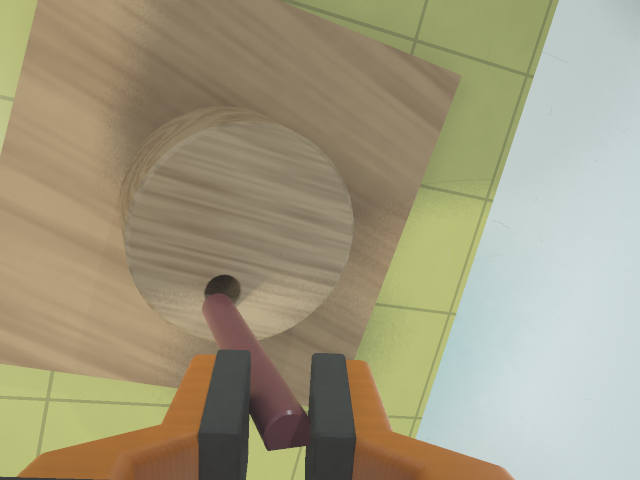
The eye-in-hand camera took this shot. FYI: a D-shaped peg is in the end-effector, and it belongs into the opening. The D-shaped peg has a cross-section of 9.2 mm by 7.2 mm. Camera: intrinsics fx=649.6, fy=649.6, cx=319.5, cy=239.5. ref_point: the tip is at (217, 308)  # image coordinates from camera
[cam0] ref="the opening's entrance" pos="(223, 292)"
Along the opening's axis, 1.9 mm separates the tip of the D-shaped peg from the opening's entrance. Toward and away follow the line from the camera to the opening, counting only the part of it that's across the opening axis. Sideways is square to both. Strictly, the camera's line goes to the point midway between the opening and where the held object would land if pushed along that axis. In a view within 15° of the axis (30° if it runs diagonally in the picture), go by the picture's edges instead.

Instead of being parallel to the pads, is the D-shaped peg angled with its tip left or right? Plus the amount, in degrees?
15° left

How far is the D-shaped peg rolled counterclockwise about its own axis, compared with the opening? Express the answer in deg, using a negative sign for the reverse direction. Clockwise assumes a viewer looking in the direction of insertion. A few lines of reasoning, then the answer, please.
Across its tip, its midline runs from (203, 308) to (231, 307)
Matched to the opening, that would run from (204, 305) to (230, 310)
So it's rolled about 16° counterclockwise
Final answer: 16

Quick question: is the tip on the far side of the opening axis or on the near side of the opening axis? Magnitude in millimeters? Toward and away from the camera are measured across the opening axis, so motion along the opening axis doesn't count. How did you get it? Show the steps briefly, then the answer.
Tip at (217, 308), opening at (223, 292)
Gap along the axis ≈ 1.9 mm
Pushed straight in, it lands at (216, 305)
Its miss has a component of 9.2 px to the far side
Scale that way ≈ 3.04 px/mm
Offset = 9.2 / 3.04 = 3.0 mm
Final answer: 3.0 mm to the far side

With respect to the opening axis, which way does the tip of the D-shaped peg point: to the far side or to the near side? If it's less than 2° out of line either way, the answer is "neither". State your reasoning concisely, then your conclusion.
Tip at (217, 308)
50 mm back along its center line: (252, 369)
If it were straight, that would be at (258, 397)
The difference has a component of 25.8 px to the near side
At about 3.77 px/mm, that's 25.8 / 3.77 = 6.8 mm
Its rear end leans asin(6.8 / 50) = 8° that way, so its tip points to the far side
Final answer: far side

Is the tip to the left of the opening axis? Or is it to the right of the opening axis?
left

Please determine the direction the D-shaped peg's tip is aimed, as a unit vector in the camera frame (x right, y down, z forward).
[-0.30, -0.18, 0.94]

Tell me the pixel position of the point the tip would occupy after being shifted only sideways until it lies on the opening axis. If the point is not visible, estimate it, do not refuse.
(224, 294)
